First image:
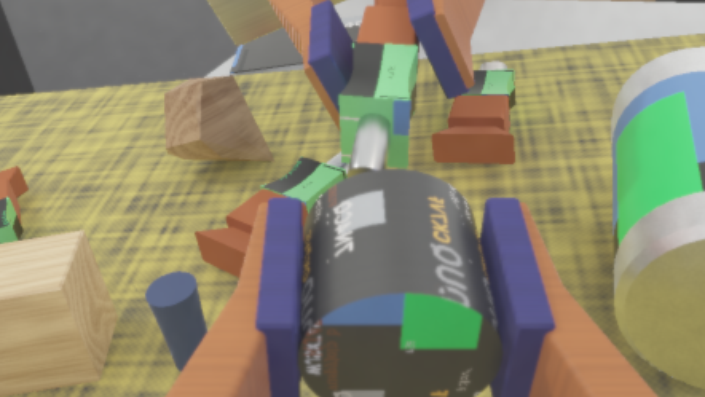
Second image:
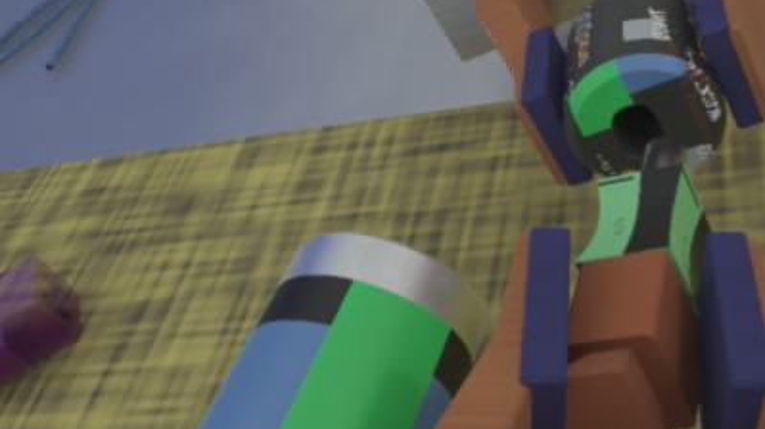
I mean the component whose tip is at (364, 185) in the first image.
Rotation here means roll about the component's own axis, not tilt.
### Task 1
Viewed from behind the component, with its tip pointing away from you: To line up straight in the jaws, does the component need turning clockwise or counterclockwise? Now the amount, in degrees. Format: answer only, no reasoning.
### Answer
24.0 deg clockwise
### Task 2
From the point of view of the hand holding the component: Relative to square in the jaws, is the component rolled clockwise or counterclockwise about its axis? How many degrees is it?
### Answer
24.0 deg counterclockwise
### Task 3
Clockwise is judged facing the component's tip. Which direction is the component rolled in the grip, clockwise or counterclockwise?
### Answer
Clockwise
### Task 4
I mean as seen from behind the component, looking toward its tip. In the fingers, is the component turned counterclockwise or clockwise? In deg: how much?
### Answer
24.0 deg counterclockwise
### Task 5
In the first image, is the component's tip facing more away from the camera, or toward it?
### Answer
Toward
